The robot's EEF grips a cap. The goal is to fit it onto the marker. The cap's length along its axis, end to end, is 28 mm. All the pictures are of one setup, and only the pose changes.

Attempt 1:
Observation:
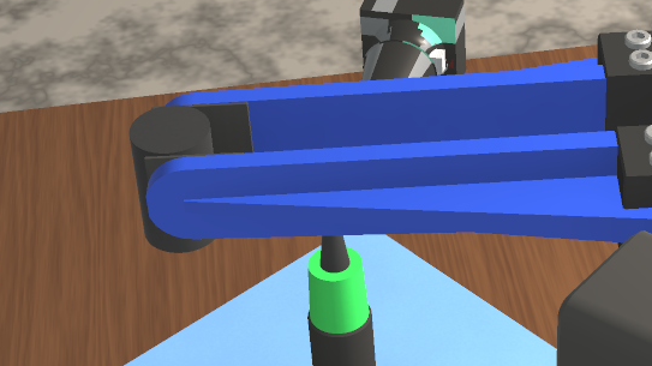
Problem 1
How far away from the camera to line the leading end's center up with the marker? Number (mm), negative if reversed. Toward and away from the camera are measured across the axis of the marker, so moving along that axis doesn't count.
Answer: +2
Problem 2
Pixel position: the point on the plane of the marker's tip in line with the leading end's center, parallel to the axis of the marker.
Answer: [187, 253]

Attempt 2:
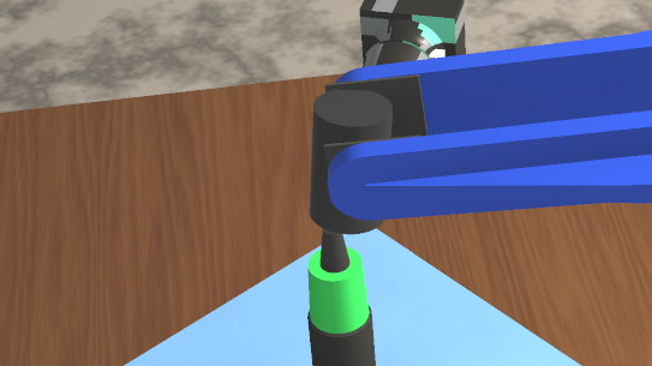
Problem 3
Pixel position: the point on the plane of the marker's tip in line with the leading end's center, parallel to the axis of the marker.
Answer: [348, 227]

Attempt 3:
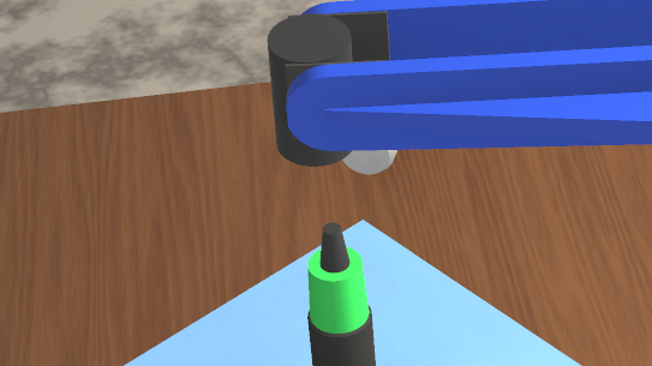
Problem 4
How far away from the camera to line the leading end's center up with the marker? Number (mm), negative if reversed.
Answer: +4
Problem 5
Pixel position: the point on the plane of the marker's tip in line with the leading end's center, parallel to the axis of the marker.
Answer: [325, 240]

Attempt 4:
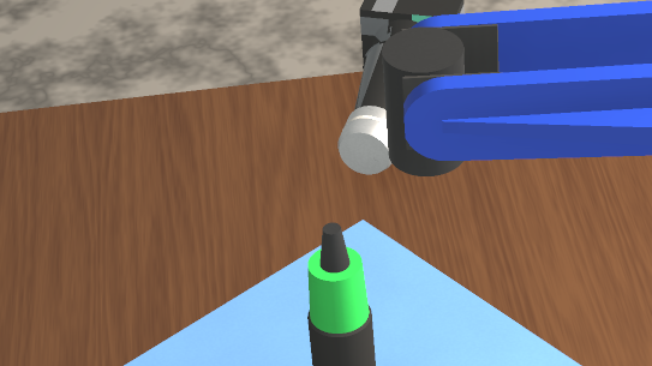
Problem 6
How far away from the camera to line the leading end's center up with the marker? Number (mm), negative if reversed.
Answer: 0
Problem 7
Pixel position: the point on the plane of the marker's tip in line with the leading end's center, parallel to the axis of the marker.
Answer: [431, 221]

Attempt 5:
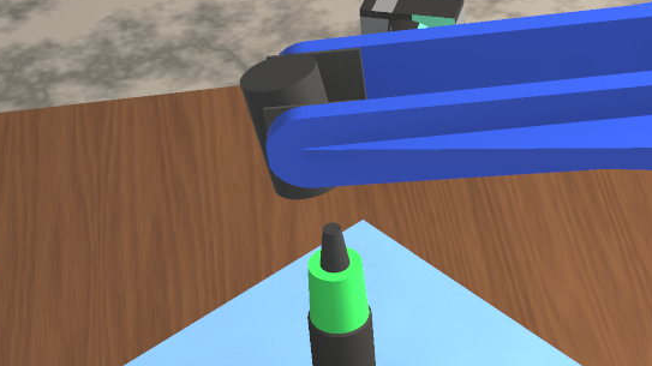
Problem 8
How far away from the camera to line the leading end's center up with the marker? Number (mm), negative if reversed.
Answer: -4
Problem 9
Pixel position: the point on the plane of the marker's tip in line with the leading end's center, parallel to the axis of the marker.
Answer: [315, 219]

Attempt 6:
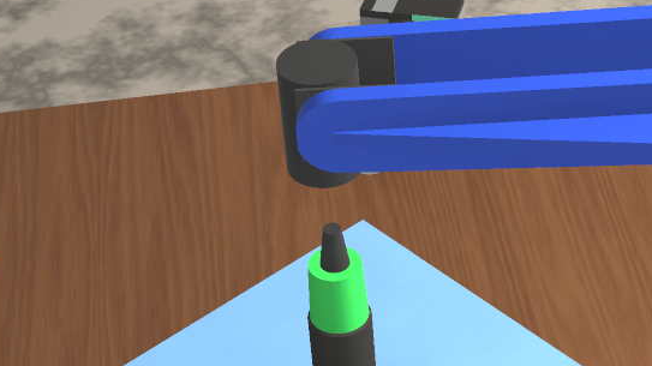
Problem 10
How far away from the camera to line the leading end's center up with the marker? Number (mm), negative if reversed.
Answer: 0
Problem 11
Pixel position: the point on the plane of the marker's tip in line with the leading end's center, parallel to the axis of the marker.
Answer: [331, 228]

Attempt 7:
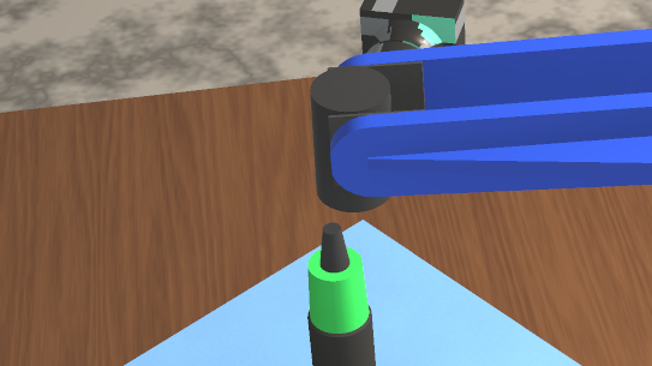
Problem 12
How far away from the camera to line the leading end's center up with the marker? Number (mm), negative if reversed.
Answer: -2
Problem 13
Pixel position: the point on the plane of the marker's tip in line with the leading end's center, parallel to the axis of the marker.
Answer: [357, 221]

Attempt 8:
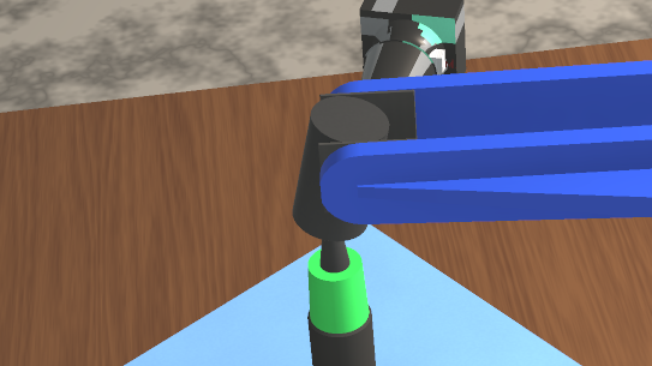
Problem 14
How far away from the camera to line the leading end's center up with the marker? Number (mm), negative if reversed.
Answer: 0
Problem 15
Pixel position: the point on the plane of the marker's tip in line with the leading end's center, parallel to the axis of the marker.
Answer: [331, 228]
